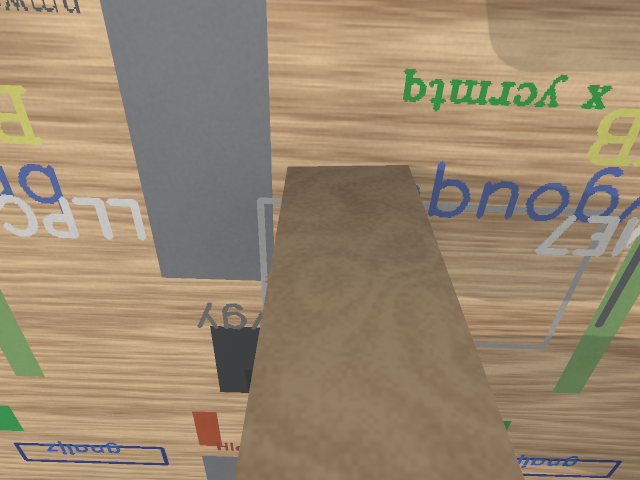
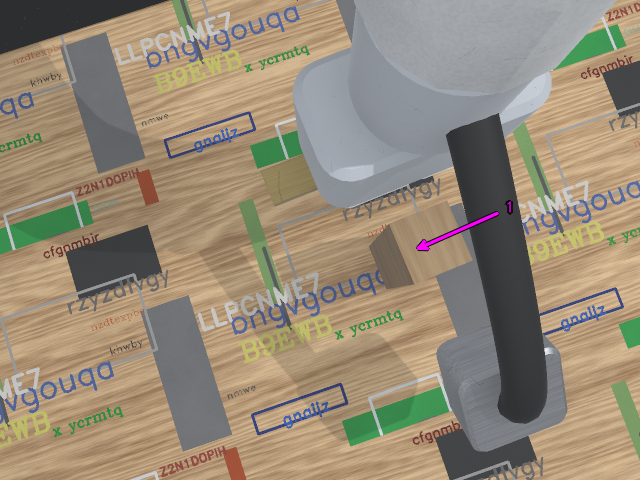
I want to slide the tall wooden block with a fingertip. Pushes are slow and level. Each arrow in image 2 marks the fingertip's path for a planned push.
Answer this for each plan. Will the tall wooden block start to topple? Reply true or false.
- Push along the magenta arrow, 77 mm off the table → true
